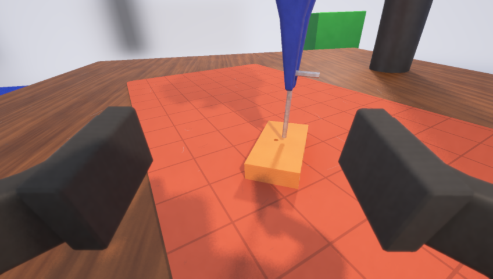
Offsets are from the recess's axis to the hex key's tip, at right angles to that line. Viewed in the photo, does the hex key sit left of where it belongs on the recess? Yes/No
No
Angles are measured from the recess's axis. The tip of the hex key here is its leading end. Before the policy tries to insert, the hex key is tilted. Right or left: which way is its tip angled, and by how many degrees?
Left, 3 degrees
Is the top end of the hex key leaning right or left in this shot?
Right.
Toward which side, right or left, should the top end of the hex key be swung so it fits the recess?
left
